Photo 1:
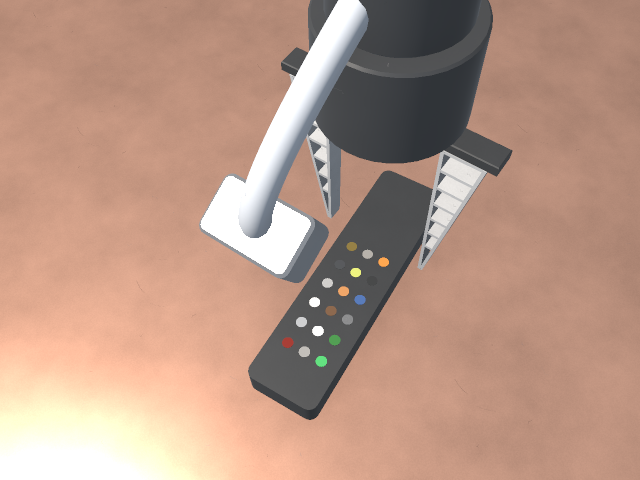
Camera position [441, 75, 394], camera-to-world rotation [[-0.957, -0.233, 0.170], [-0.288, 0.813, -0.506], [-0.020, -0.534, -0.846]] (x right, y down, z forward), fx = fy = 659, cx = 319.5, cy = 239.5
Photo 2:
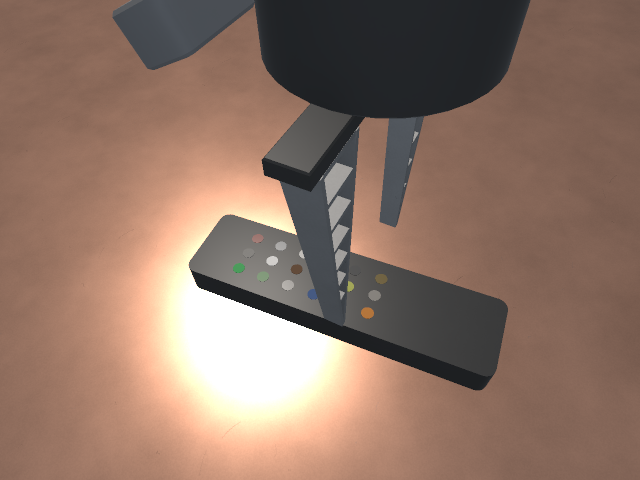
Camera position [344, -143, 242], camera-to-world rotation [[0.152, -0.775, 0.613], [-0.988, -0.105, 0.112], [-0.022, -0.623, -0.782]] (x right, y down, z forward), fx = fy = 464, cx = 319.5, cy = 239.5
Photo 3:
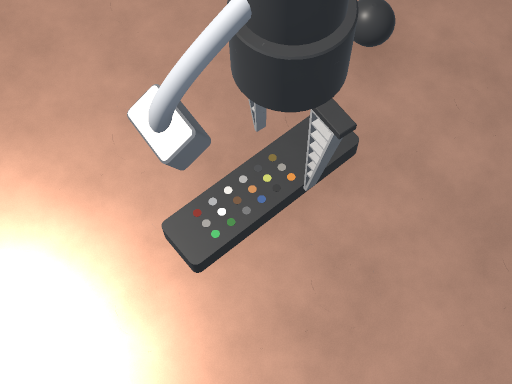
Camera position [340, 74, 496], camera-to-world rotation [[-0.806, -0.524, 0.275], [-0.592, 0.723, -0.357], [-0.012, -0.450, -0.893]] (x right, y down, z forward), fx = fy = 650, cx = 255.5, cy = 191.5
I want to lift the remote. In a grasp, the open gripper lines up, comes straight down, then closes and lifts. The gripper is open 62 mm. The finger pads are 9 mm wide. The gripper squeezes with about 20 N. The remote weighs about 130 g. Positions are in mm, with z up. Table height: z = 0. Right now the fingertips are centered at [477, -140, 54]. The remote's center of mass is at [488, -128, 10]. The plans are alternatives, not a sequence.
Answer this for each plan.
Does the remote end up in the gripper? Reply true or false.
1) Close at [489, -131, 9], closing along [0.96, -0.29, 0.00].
true
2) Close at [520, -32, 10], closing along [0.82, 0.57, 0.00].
false
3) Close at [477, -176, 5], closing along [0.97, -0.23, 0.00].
true
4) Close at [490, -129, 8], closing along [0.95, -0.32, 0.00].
true
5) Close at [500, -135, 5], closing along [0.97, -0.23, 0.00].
false
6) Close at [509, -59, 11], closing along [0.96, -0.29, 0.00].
true
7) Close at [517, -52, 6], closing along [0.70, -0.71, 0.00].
false
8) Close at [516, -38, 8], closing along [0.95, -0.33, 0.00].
false
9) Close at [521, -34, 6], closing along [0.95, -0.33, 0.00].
false
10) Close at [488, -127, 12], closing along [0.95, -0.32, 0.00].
true
